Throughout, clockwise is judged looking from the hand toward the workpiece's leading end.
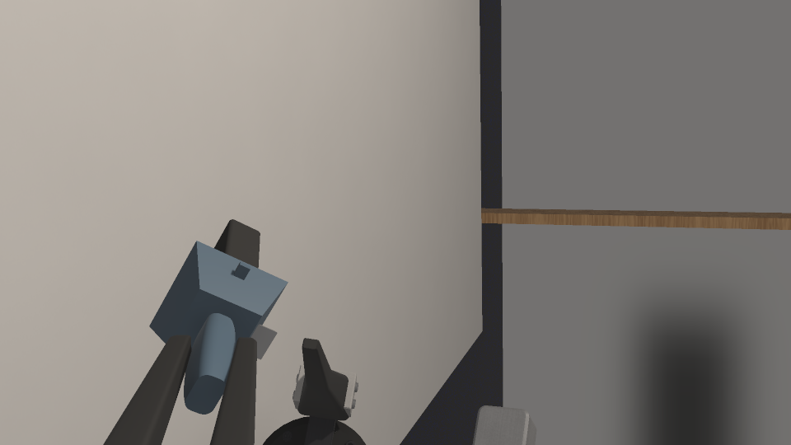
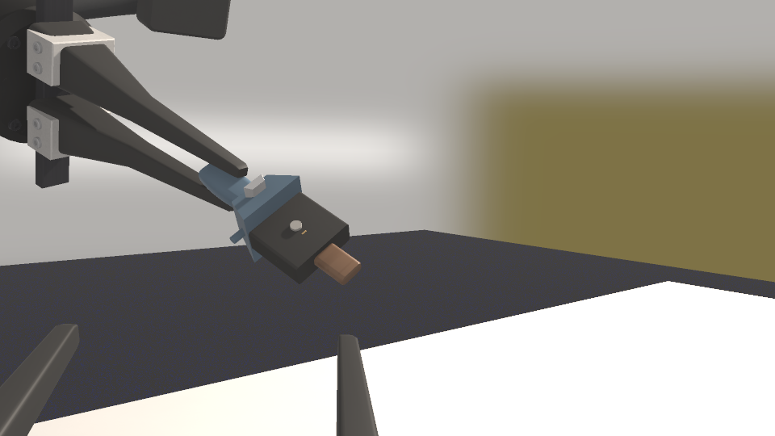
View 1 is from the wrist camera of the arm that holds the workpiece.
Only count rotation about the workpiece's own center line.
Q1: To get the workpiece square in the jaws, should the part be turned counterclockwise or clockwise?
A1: counterclockwise
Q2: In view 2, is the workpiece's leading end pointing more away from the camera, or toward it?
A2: toward
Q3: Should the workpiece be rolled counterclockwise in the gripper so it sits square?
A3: yes
